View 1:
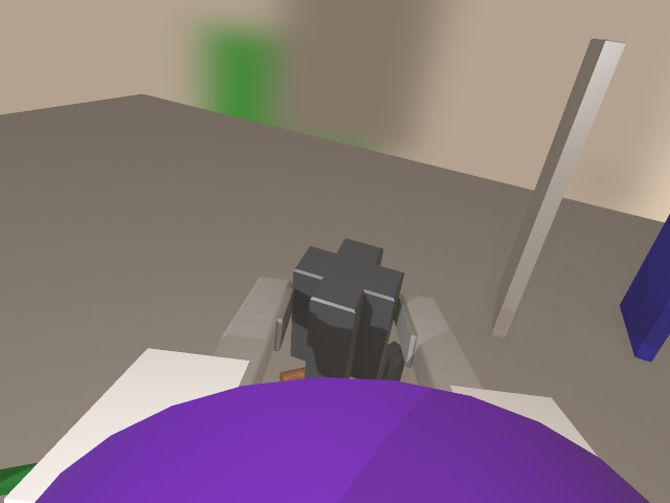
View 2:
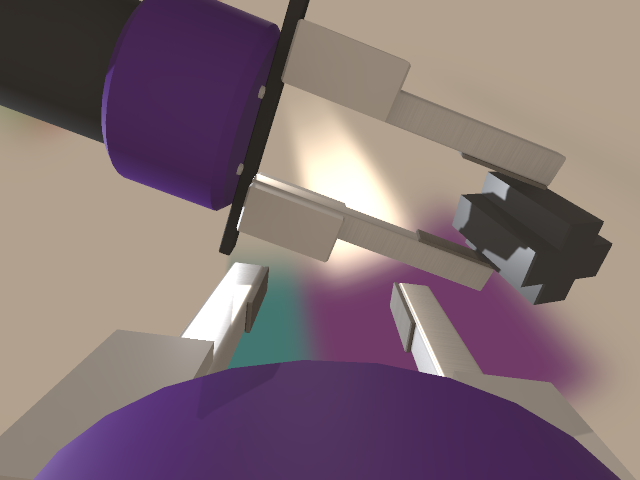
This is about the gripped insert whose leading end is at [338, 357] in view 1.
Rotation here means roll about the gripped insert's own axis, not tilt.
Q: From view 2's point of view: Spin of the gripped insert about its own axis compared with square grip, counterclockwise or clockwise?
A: counterclockwise

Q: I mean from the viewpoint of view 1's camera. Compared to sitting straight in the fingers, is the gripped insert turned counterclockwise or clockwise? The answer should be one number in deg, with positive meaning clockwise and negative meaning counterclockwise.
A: 15

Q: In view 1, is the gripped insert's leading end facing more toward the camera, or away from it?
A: away

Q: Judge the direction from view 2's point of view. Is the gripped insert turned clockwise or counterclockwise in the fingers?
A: counterclockwise

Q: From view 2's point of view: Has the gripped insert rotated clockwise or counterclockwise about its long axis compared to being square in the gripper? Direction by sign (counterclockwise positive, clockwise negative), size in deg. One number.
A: 15
